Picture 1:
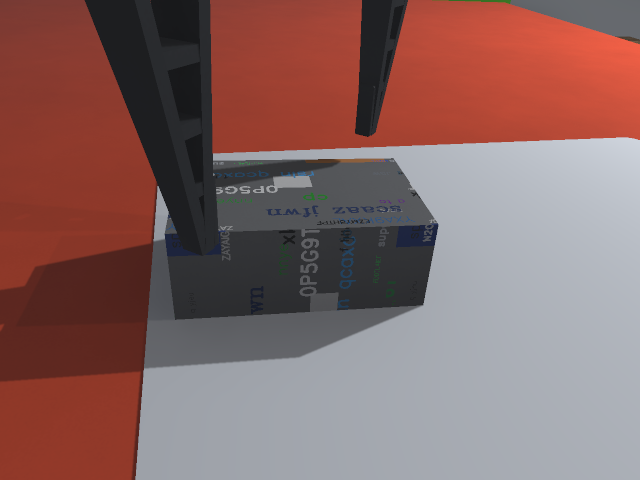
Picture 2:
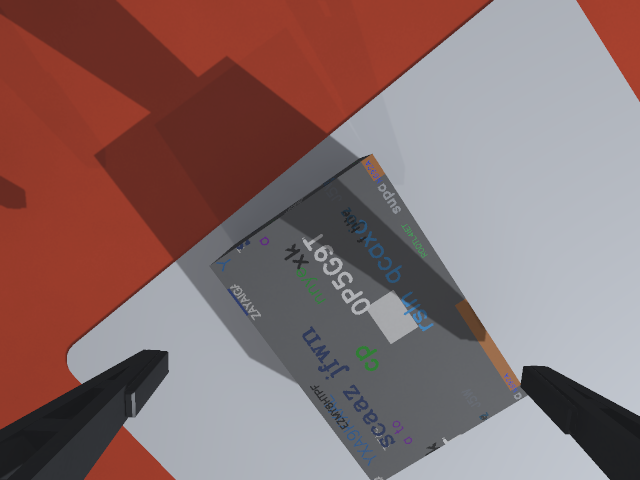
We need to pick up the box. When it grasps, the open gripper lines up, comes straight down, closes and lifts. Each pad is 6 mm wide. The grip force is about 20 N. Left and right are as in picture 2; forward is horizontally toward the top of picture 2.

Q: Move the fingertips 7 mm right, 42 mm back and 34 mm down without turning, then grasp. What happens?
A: A finger catches its edge, and pushes it aside.
